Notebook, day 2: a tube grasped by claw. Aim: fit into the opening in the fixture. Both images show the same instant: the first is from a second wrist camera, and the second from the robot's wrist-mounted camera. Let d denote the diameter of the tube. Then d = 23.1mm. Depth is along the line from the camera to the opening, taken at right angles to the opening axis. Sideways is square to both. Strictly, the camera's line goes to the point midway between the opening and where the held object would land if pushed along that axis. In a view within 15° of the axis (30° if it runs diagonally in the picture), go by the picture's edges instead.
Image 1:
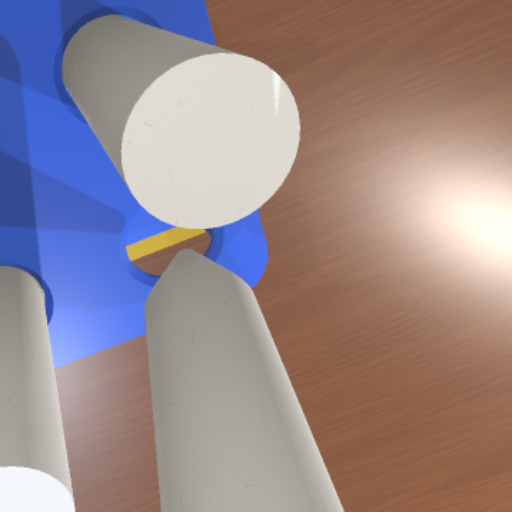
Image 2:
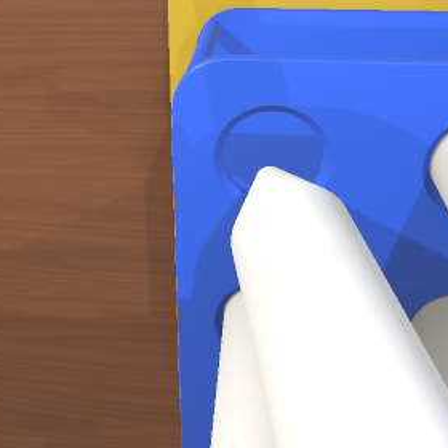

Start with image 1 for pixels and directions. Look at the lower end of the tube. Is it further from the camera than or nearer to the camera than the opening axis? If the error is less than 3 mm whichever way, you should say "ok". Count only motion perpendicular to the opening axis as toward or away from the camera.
ok
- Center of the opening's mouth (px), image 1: [172, 242]
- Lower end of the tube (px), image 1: [187, 259]
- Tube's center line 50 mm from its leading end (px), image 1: [228, 429]
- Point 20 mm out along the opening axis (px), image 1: [200, 284]
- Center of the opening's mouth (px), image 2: [272, 160]
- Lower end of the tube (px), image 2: [268, 177]
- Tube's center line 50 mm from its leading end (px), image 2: [341, 365]
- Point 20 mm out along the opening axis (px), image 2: [273, 207]
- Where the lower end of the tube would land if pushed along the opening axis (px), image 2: [269, 158]
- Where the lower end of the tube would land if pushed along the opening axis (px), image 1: [175, 242]

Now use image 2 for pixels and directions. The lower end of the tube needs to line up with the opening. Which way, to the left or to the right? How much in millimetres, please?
Right, 1 mm
